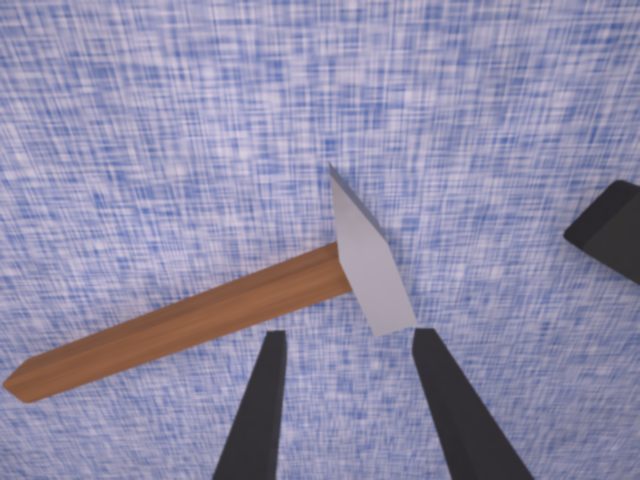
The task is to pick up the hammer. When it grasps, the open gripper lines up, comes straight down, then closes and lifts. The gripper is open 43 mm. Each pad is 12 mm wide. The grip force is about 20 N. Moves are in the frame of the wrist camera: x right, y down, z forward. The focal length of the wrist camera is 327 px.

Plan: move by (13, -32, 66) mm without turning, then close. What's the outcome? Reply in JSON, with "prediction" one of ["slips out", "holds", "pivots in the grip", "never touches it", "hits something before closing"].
{"prediction": "holds"}
